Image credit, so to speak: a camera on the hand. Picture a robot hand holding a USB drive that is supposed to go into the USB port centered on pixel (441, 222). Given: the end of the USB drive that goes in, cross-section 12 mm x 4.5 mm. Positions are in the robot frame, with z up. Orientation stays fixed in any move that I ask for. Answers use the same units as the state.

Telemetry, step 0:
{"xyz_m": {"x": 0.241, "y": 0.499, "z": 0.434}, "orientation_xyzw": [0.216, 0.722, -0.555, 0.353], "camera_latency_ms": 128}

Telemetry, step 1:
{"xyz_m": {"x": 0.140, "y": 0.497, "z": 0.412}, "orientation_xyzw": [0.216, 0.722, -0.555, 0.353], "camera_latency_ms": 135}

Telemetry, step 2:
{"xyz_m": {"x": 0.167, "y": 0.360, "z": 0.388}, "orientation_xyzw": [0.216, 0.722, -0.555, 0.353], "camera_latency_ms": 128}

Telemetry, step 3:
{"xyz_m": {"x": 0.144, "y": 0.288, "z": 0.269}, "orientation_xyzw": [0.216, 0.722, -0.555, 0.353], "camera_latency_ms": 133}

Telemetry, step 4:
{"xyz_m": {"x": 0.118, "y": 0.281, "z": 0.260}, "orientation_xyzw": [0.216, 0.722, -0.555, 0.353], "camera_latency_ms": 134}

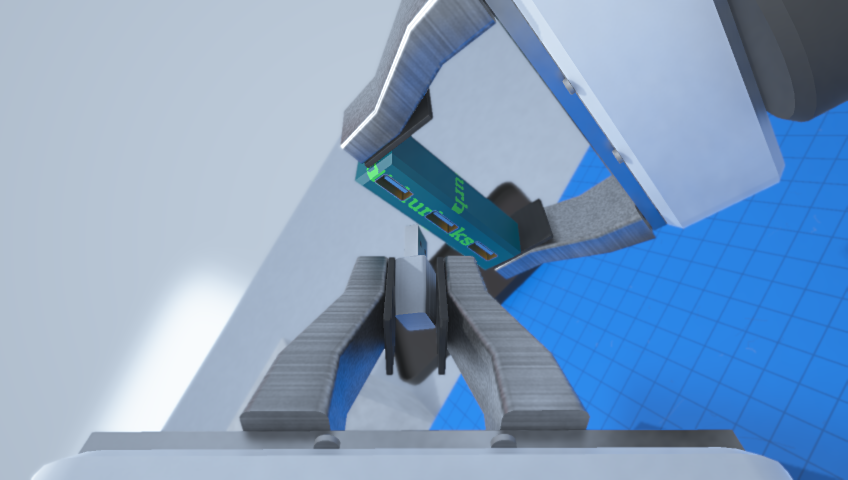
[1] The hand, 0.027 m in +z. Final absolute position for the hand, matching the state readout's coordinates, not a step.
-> {"x": 0.118, "y": 0.281, "z": 0.287}
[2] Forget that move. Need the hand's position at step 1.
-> {"x": 0.140, "y": 0.497, "z": 0.412}
